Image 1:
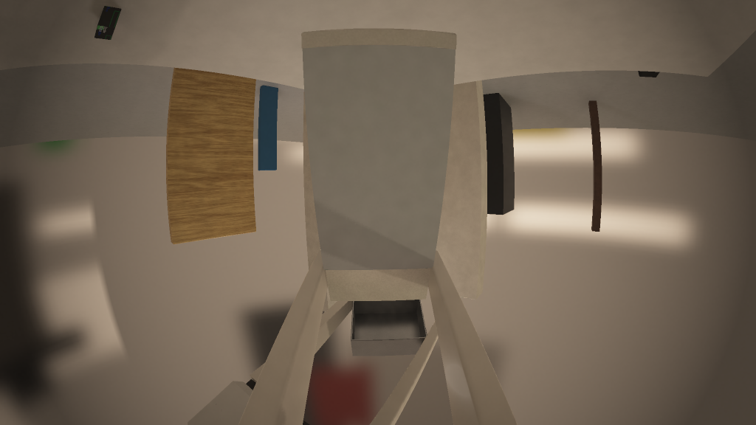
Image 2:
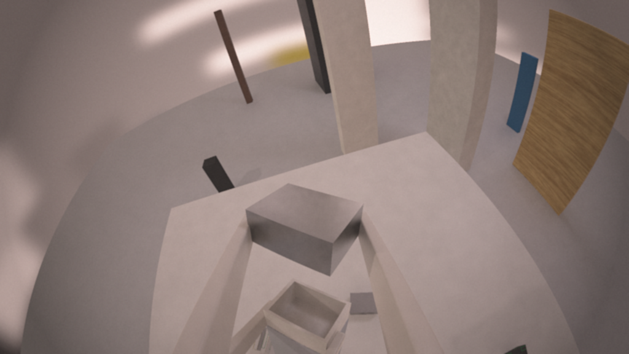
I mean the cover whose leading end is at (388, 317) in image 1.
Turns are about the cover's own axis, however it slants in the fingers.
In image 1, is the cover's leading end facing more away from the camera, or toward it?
toward
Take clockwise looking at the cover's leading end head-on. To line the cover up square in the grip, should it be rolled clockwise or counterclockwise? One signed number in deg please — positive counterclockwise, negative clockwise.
-32
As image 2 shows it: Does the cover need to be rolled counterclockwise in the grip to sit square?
yes
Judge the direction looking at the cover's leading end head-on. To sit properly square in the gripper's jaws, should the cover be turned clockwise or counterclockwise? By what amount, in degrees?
32° clockwise
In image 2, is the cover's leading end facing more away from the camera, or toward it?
away
